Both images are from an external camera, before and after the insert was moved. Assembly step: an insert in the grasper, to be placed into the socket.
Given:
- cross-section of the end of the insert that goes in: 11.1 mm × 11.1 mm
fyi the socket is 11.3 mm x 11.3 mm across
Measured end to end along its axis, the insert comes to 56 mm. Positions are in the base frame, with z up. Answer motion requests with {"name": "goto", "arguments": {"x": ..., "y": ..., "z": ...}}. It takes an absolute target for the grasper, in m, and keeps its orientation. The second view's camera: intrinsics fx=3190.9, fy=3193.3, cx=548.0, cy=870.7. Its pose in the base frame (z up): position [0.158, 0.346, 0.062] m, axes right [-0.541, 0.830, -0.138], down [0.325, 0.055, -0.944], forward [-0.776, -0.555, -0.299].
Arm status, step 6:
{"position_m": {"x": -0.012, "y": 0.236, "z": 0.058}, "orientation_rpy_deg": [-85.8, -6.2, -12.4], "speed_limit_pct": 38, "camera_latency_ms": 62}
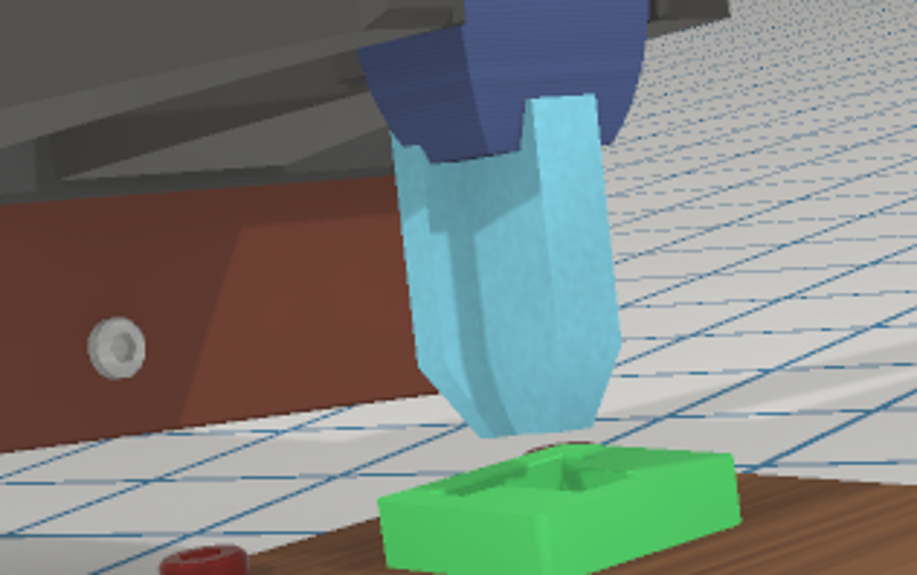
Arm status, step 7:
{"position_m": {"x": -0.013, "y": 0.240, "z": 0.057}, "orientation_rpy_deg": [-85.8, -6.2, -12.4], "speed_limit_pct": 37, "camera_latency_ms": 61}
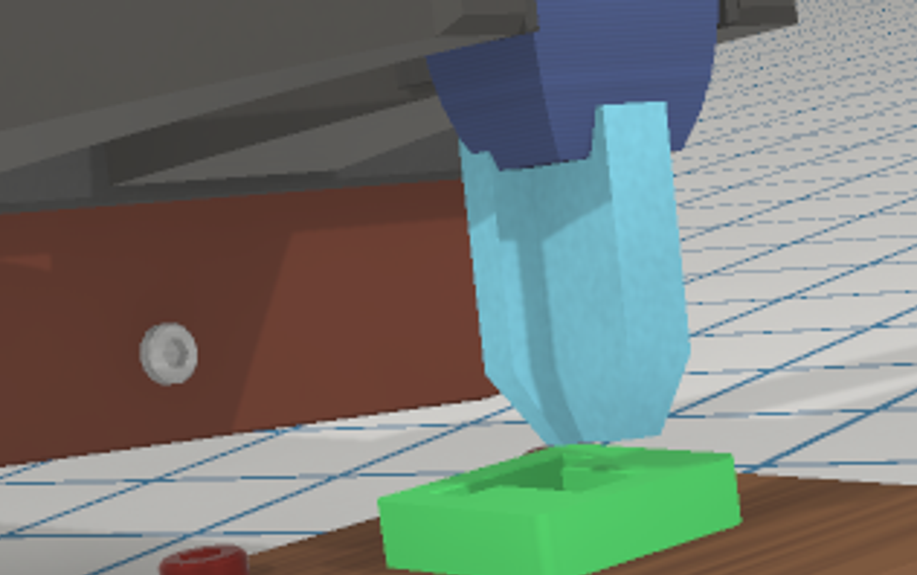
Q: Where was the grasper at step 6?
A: {"x": -0.012, "y": 0.236, "z": 0.058}

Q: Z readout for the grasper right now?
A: 0.057

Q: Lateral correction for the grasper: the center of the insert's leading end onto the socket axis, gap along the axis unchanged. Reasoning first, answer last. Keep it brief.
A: Now at {"x": -0.013, "y": 0.240, "z": 0.057}
Move by {"x": 0.002, "y": -0.004, "z": 0.000}
x: -0.013 + 0.002 = -0.011
y: 0.240 - 0.004 = 0.236
z: 0.057 + 0.000 = 0.057
=> {"name": "goto", "arguments": {"x": -0.011, "y": 0.236, "z": 0.057}}
